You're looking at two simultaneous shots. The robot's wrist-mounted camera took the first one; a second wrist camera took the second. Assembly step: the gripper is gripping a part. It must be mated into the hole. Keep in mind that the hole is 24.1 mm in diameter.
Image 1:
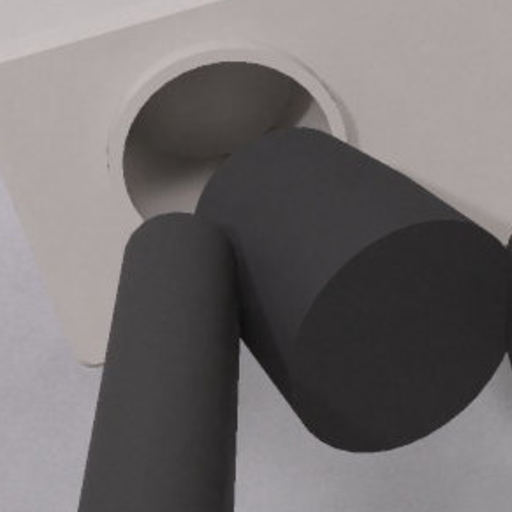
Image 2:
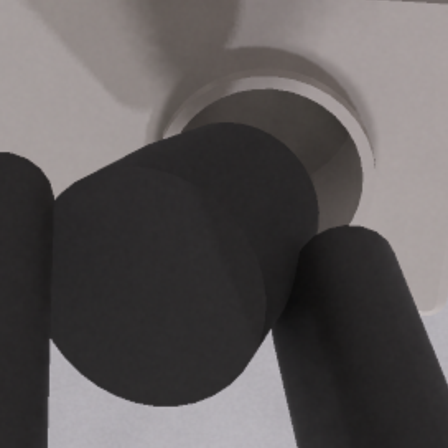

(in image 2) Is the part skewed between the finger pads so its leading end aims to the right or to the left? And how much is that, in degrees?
Right, 27 deg
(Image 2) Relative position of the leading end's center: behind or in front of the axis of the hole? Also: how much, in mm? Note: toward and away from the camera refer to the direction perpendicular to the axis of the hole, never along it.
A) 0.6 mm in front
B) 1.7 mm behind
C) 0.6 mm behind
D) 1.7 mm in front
D
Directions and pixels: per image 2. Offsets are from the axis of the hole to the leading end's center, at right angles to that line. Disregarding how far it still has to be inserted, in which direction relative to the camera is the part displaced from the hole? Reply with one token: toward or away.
toward
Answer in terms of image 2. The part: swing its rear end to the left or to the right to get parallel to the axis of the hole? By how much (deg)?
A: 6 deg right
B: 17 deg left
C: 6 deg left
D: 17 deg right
D
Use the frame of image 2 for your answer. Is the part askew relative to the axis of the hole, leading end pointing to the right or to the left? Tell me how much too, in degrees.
Right, 17 deg
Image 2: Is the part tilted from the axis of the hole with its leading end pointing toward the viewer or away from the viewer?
Away
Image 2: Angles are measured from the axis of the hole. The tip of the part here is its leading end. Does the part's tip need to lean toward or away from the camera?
It needs to lean toward the camera.
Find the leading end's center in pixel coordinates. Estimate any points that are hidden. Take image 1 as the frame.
x=279, y=216
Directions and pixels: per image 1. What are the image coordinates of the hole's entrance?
x=229, y=162
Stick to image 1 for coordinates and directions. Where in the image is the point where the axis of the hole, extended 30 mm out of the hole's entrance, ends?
x=270, y=298
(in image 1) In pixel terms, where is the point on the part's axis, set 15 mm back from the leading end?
x=348, y=282
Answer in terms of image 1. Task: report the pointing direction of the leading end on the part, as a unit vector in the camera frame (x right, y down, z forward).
[-0.47, -0.50, 0.73]
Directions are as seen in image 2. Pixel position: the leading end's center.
x=232, y=209
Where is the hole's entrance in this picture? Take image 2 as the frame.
x=263, y=182
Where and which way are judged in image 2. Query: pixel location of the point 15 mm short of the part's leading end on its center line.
x=185, y=252
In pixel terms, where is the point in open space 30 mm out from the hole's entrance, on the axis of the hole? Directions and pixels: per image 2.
x=256, y=299
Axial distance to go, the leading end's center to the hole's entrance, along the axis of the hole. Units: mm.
12.3 mm
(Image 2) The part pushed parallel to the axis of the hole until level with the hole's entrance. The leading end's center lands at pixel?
x=236, y=167
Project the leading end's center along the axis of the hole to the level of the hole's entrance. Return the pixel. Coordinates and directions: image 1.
x=262, y=166
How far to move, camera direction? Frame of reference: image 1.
1.8 mm toward the camera.
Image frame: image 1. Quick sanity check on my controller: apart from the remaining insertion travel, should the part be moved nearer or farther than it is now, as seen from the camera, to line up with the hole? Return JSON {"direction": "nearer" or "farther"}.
{"direction": "nearer"}
